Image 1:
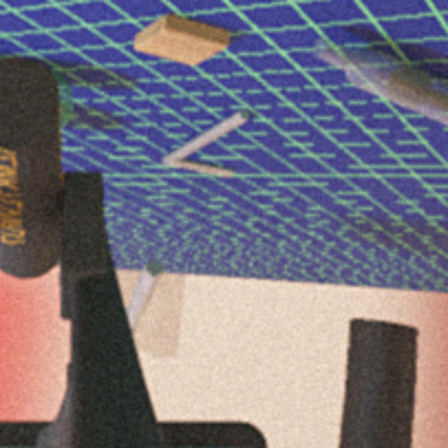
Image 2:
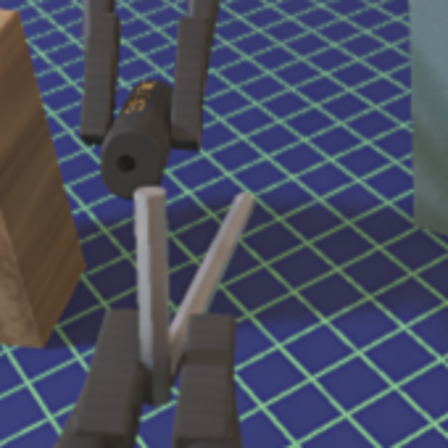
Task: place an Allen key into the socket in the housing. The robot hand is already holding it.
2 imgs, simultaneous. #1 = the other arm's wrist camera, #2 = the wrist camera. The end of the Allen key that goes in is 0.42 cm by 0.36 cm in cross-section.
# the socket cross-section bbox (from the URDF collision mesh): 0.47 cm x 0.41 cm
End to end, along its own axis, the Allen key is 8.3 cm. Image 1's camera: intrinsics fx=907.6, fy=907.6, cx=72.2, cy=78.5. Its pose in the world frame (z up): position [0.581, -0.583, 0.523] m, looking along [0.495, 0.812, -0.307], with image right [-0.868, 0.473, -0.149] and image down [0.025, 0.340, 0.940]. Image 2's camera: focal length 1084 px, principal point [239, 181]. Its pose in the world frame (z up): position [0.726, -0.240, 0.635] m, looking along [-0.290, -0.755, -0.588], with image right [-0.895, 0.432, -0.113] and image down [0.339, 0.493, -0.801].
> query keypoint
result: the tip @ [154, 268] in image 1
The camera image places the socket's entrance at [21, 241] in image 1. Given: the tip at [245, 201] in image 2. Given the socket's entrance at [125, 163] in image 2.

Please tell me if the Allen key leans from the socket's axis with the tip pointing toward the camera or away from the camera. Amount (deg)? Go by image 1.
away, 1°
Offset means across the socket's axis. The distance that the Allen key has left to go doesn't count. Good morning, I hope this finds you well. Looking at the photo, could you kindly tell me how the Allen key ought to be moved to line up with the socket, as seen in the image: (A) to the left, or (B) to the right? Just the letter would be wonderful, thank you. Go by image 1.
A
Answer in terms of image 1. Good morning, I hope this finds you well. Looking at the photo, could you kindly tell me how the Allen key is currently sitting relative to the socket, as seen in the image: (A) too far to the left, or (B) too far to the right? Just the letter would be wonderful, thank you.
B
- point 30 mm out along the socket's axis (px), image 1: [28, 302]
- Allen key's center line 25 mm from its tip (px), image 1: [133, 315]
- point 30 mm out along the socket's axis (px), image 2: [106, 209]
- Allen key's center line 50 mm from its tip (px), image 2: [199, 297]
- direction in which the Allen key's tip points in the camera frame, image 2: [0.16, -0.30, 0.94]
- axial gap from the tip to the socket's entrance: 16.0 mm
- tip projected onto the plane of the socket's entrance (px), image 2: [247, 176]
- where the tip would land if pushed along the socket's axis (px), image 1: [159, 234]
